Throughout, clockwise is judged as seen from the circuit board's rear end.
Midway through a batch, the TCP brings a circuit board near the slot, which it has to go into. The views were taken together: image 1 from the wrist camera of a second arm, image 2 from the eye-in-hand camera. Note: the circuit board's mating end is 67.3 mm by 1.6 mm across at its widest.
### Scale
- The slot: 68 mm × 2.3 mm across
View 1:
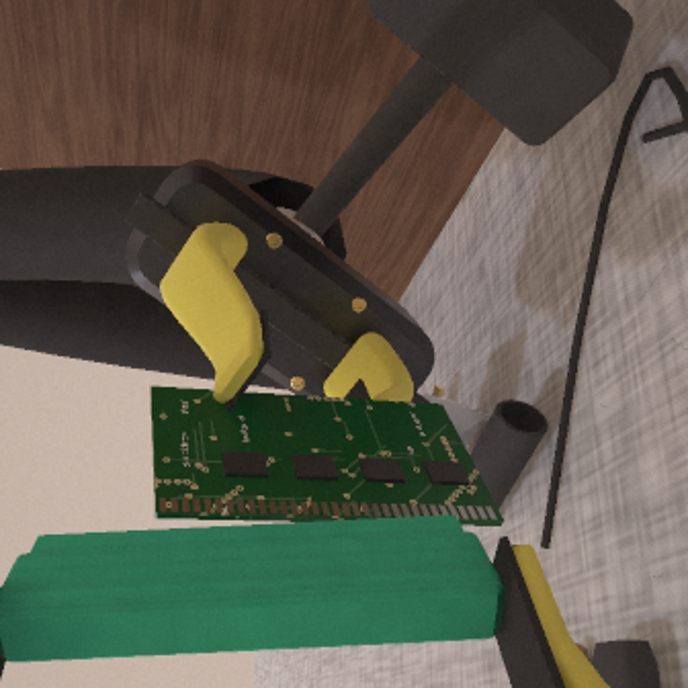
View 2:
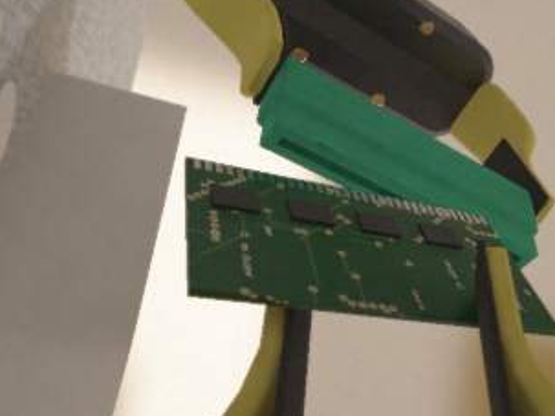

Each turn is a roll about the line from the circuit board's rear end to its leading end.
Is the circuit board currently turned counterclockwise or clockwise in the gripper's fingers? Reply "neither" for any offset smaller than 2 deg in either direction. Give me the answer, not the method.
Clockwise
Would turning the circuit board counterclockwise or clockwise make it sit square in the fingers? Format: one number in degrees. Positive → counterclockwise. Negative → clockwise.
26
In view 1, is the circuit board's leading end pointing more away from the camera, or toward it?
Toward
